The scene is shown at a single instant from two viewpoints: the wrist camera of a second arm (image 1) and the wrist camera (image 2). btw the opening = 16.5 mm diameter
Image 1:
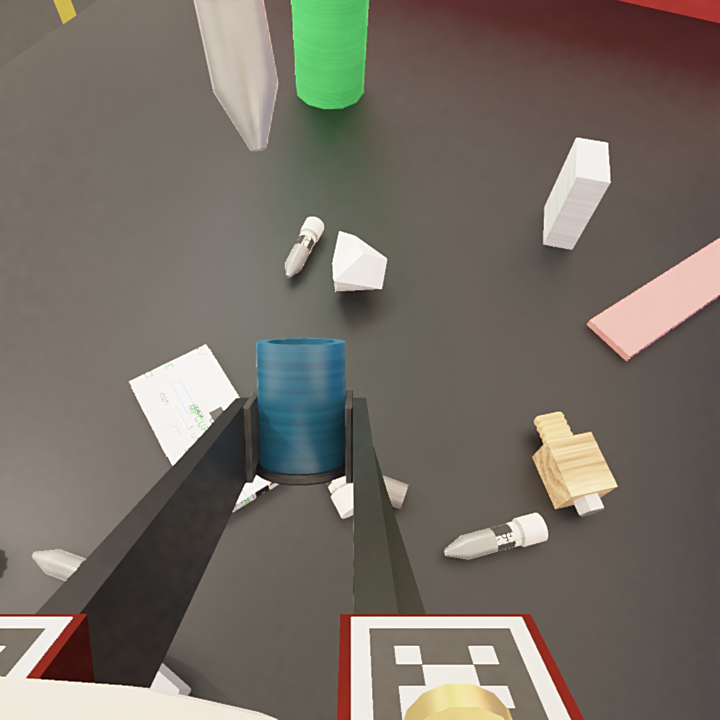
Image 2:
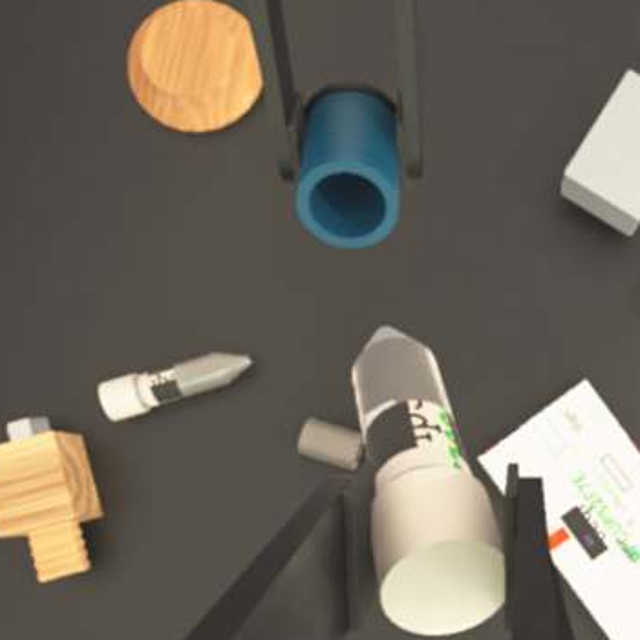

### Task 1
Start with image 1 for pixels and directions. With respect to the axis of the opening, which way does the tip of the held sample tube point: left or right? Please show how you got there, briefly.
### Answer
Tip at (258, 150)
20 mm back along its center line: (239, 52)
If it were straight, that would be at (256, 56)
The difference has a component of 16.4 px left
At about 4.62 px/mm, that's 16.4 / 4.62 = 3.5 mm
Its back end leans asin(3.5 / 20) = 10° that way, so its tip points right
Answer: Right
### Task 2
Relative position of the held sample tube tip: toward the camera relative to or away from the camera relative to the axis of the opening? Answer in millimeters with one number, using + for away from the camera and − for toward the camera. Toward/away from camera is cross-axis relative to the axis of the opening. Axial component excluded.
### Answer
-0.2
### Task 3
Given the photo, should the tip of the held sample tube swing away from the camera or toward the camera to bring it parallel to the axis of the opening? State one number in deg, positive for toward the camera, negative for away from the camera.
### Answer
+8
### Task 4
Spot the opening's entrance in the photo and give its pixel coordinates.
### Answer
(301, 341)
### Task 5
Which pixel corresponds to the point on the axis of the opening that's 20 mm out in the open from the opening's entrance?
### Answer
(300, 257)
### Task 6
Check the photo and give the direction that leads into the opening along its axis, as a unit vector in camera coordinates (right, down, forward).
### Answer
[0.00, 0.99, 0.13]
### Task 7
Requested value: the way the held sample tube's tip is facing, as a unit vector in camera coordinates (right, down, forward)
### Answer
[0.16, 0.94, 0.29]
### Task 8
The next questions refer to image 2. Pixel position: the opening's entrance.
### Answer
(347, 206)
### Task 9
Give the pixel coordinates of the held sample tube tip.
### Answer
(385, 335)
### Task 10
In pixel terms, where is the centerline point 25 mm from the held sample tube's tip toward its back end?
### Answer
(405, 413)
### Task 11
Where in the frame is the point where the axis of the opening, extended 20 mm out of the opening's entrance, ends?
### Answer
(343, 262)
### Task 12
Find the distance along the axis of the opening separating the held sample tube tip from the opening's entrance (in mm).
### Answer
44.1
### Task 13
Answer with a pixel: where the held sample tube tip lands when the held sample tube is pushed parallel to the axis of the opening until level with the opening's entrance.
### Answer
(389, 199)
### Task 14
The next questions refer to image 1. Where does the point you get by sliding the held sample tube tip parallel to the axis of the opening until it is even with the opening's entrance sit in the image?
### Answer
(262, 342)
